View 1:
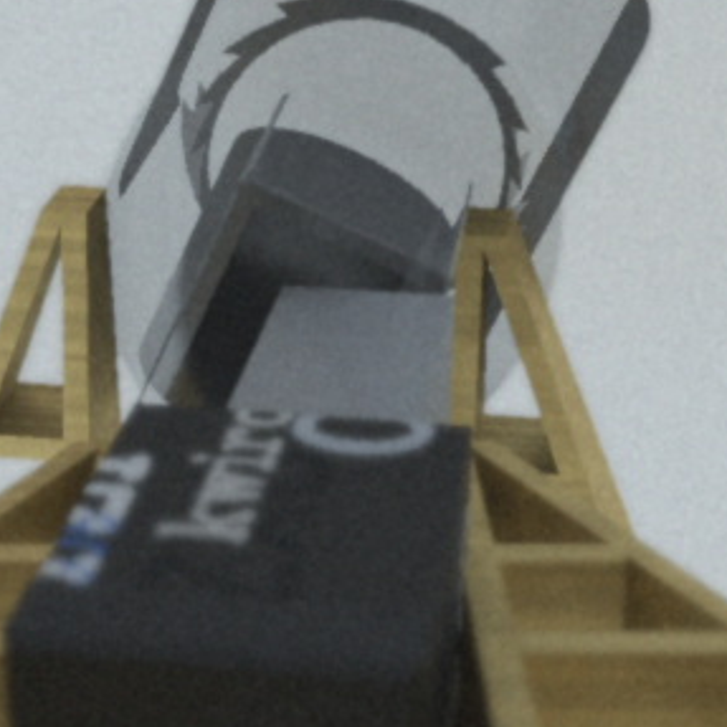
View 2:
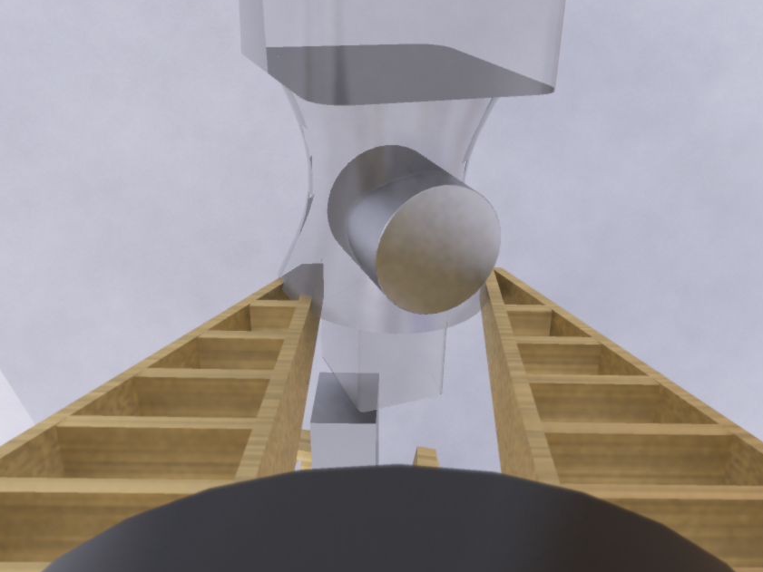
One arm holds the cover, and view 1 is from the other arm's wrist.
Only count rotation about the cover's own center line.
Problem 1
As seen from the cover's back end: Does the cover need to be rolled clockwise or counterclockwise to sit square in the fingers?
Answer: clockwise
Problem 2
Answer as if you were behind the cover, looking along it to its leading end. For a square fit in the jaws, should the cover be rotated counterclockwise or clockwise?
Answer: clockwise
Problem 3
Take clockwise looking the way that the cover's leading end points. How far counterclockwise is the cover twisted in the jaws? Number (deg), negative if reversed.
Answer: 24
